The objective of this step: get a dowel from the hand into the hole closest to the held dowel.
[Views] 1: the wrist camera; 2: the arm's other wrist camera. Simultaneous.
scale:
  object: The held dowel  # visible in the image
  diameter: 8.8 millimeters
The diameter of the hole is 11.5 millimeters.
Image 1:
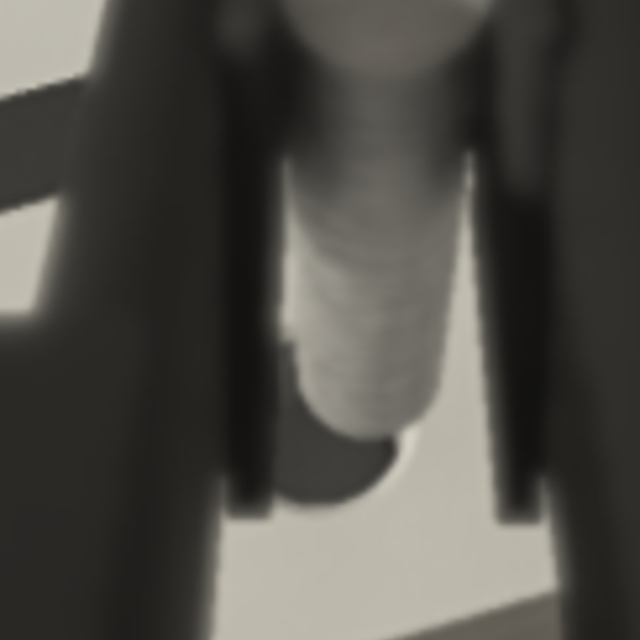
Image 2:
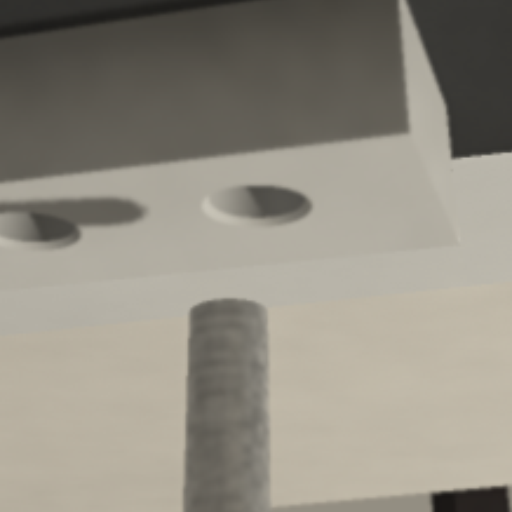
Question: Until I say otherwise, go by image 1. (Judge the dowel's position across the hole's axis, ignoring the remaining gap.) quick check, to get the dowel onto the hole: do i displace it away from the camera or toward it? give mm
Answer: away from the camera, 0.7 mm
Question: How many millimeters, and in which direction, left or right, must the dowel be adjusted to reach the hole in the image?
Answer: 3.1 mm, left
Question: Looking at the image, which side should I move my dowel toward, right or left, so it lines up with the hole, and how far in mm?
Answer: Left, 3.1 mm
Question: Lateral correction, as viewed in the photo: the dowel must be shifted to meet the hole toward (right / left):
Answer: Left
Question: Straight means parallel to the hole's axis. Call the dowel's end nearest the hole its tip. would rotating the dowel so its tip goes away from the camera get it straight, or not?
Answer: no
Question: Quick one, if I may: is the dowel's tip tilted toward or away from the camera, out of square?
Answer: Away
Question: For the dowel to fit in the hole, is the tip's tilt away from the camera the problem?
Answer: Yes
